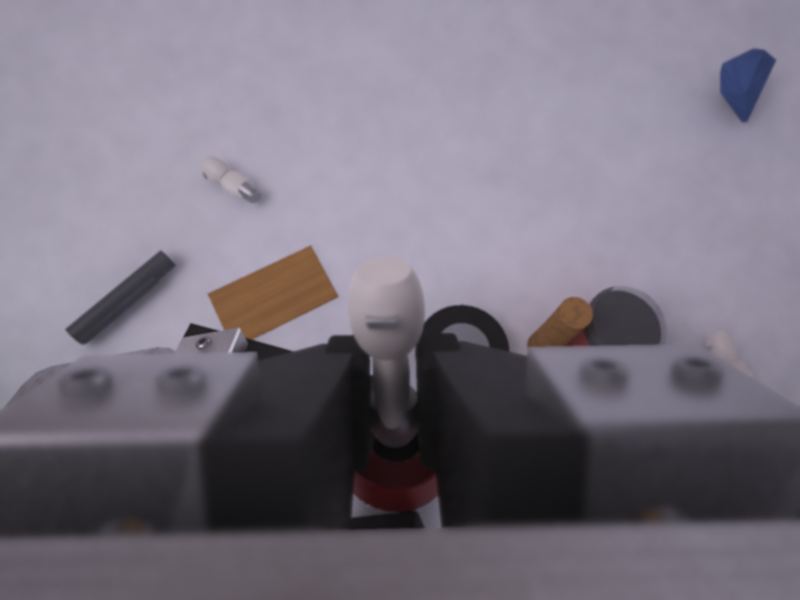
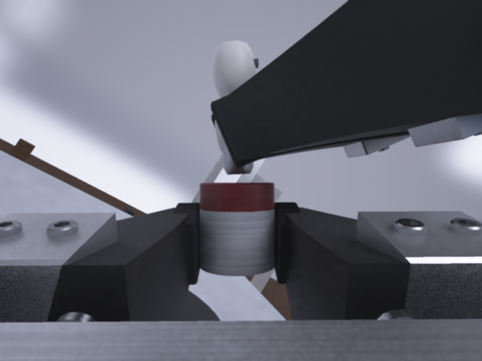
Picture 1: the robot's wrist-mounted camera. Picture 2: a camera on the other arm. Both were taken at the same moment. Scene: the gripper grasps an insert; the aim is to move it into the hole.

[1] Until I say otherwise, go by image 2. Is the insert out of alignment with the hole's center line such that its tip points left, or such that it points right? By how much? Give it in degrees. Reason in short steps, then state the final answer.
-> Tip at [238, 174]
30 mm back along its center line: [234, 69]
If it were straight, that would be at [238, 70]
The difference has a component of 4.3 px left
At about 3.48 px/mm, that's 4.3 / 3.48 = 1.2 mm
Its rear end leans asin(1.2 / 30) = 2° that way, so its tip points right
Final answer: 2 degrees right

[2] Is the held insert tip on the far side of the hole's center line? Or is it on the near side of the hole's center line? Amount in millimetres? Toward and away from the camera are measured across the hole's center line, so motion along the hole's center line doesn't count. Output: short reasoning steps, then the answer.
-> Image 2: tip at [238, 174], hole at [237, 182]
Image 1: tip at [395, 433], hole at [396, 439]
Let g be the gap along the axis, d the offset away from image 2's camera, and s the offset to the right in image 2
s ≈ 0.5 mm
In image 2 it looks 2.5 mm out along the axis: 1.0 g = 2.5
In image 1 it looks -0.2 mm across the axis (right is positive): 1.0 d - 0.06 s = -0.2
Solving: g = 2.5 mm, d = -0.2 mm
Final answer: 0.2 mm to the near side

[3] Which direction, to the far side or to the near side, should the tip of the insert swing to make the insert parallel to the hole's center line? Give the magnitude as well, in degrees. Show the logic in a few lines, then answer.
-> Tip at [238, 174]
30 mm back along its center line: [234, 69]
If it were straight, that would be at [238, 70]
The difference has a component of 1.6 px to the near side
At about 1.15 px/mm, that's 1.6 / 1.15 = 1.4 mm
Its rear end leans asin(1.4 / 30) = 3° that way, so its tip points to the far side
Final answer: 3 degrees to the near side
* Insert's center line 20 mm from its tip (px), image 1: [389, 352]
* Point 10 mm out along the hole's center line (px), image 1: [396, 404]
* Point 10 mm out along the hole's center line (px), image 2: [236, 148]
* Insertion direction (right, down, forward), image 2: [0.00, 1.00, -0.01]
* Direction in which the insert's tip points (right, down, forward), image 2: [0.04, 1.00, 0.04]
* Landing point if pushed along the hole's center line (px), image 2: [238, 182]
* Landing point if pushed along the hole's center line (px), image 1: [395, 441]

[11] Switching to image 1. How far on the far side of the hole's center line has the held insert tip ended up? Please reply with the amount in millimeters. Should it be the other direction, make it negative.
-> -0.5
